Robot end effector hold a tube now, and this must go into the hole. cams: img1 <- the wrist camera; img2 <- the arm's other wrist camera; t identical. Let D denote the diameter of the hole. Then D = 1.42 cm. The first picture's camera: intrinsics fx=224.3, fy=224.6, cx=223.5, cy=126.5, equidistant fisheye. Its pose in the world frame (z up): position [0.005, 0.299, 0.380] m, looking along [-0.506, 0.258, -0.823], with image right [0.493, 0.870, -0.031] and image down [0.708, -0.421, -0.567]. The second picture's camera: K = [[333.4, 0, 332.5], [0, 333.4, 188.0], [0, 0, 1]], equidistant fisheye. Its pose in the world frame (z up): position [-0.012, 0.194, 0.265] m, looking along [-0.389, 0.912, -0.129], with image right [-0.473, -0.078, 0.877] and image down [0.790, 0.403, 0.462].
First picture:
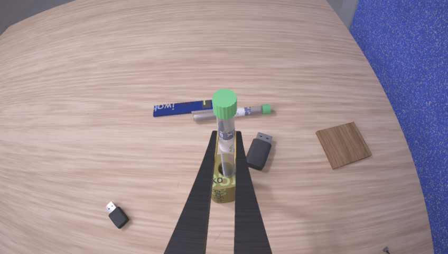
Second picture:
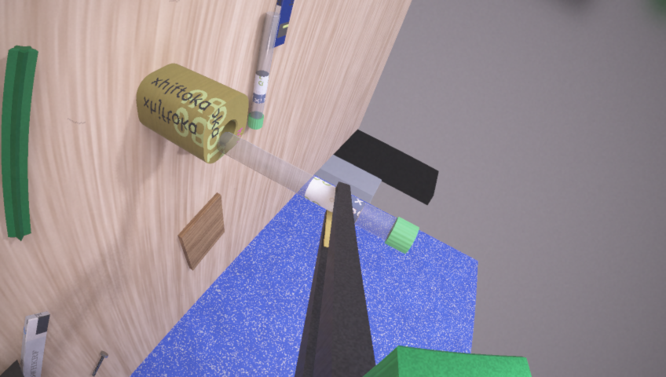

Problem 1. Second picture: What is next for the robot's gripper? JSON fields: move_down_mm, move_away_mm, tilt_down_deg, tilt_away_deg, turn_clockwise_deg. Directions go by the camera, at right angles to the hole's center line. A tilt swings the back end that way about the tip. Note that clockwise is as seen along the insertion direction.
{"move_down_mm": -5.1, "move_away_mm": 2.0, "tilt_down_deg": 0, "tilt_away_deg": 1, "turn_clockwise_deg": 0}
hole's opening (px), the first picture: (225, 168)
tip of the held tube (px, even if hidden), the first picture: (228, 172)
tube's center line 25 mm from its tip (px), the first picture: (228, 161)
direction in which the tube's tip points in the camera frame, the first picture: [0.04, 0.56, 0.83]
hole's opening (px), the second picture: (228, 132)
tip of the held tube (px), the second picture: (223, 140)
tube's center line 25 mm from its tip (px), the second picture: (262, 161)
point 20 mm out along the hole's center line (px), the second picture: (259, 149)
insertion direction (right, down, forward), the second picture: [-0.88, -0.46, 0.13]
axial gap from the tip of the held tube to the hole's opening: 0.2 mm
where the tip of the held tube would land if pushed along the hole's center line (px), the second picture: (222, 140)
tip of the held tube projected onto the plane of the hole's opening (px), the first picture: (228, 172)
